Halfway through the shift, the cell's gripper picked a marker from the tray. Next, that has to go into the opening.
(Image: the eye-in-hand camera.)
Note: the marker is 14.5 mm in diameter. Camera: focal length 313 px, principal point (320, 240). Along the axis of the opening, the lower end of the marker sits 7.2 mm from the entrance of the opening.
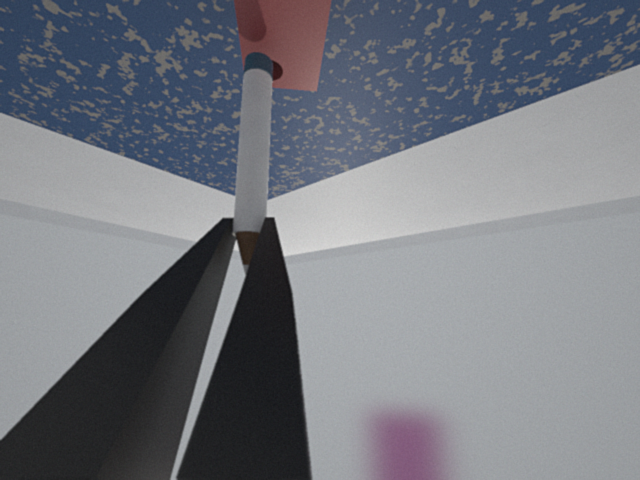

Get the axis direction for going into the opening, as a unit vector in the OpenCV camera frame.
[0.00, -0.97, 0.26]
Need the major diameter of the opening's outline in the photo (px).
28 px
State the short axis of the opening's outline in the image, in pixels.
21 px
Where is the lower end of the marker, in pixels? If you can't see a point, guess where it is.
(258, 61)
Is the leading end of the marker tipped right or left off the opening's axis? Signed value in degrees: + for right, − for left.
0
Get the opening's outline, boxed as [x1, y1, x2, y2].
[255, 59, 282, 80]
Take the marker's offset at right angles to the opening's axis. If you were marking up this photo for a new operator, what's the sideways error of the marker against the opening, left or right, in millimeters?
Left, 5.7 mm
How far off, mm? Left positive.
5.7 mm
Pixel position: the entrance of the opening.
(269, 70)
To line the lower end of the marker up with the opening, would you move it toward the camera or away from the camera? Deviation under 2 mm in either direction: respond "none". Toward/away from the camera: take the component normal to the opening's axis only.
Away
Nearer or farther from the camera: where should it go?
farther
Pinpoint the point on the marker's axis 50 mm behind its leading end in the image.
(254, 147)
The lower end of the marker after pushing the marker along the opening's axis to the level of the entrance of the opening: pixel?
(259, 50)
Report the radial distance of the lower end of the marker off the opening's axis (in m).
0.0138 m
